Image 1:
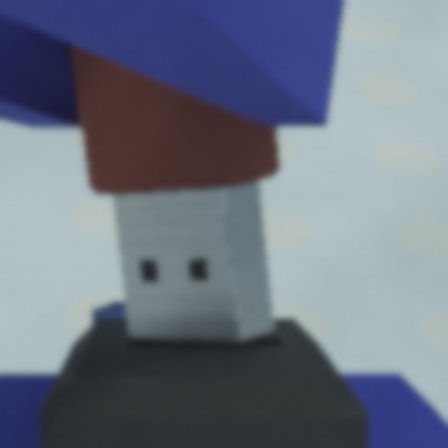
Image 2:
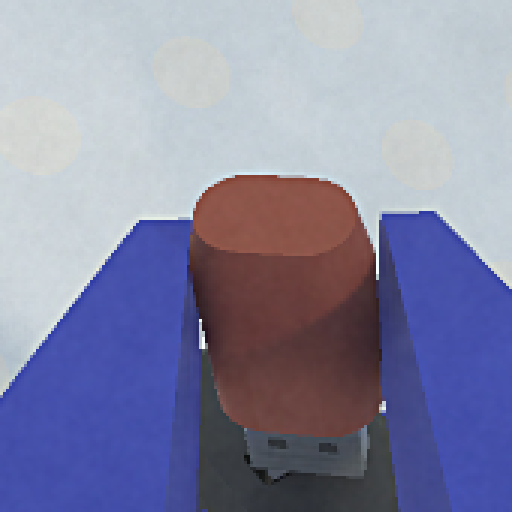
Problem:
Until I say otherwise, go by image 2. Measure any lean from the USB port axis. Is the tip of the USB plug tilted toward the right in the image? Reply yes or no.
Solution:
yes
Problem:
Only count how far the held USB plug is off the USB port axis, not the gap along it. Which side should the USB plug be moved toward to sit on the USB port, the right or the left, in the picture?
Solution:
left
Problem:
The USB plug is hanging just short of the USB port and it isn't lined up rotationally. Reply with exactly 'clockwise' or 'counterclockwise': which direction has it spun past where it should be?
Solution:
clockwise
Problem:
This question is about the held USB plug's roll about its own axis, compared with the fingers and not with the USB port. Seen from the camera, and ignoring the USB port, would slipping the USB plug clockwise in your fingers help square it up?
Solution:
No
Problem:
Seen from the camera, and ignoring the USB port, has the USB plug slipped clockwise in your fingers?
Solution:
Yes
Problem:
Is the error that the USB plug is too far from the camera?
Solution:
No
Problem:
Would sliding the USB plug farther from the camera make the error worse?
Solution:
No
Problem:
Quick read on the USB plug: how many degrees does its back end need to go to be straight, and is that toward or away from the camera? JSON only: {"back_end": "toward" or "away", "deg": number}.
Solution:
{"back_end": "away", "deg": 5}
